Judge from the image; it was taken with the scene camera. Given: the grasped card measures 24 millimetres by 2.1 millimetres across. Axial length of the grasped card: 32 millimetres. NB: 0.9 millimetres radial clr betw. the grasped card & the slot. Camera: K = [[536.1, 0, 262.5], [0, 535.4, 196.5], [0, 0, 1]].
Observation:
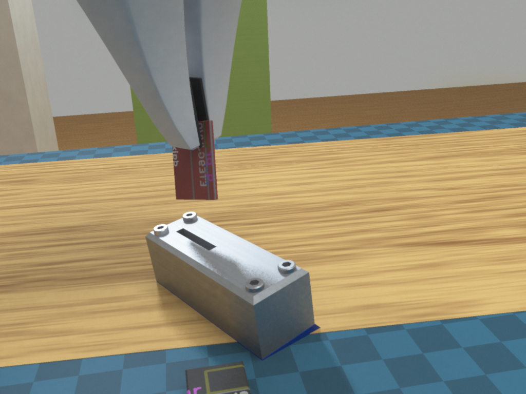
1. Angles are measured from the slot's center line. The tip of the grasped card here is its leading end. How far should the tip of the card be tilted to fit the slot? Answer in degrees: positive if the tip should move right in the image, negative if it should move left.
+7.3°

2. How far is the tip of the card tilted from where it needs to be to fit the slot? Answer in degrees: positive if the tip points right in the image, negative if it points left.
-7.3°

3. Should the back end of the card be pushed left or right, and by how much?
Left, 7.3°

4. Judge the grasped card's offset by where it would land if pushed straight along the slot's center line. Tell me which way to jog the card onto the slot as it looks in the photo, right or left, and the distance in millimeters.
Left, 3.5 millimeters

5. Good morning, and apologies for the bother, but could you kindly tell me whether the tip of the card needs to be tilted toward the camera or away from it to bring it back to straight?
Away

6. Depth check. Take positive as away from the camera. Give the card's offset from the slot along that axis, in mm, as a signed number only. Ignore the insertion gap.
+7.8
